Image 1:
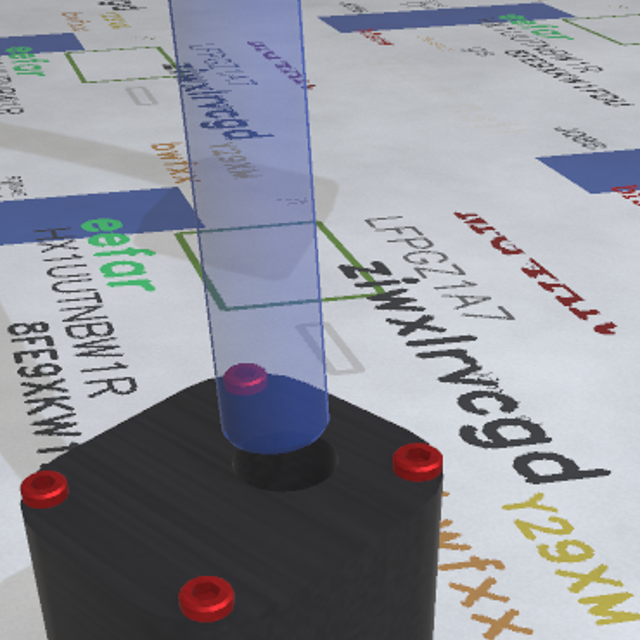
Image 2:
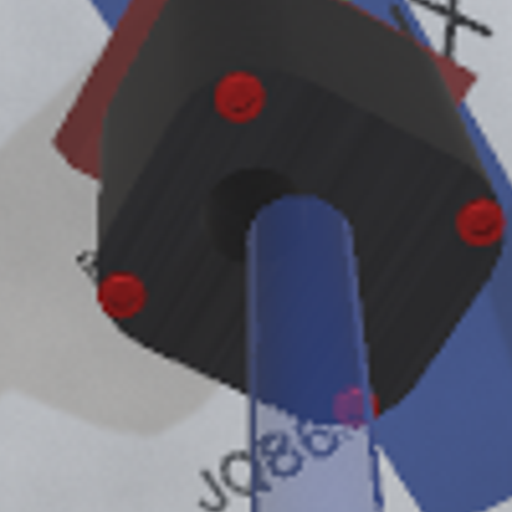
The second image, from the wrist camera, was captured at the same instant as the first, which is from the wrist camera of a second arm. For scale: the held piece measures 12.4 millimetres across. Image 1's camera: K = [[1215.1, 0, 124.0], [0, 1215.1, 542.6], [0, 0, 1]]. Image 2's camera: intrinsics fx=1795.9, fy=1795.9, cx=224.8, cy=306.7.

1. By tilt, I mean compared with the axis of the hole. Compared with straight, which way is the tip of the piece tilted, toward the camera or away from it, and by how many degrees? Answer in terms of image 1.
Toward the camera, 4°

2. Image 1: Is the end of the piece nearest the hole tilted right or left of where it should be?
right

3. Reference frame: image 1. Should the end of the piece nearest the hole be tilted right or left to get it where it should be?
left

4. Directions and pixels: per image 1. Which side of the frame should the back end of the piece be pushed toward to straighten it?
Right

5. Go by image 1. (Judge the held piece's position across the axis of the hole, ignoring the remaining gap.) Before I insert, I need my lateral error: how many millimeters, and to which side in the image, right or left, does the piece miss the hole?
0.9 mm, left

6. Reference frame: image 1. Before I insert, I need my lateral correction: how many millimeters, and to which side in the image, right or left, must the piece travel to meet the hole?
0.9 mm, right

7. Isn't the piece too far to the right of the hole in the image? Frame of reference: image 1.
No

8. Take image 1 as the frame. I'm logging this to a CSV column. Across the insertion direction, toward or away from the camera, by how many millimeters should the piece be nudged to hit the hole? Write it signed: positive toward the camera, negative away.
-4.7

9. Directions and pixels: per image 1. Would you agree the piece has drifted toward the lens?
Yes

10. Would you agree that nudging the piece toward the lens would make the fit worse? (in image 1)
Yes
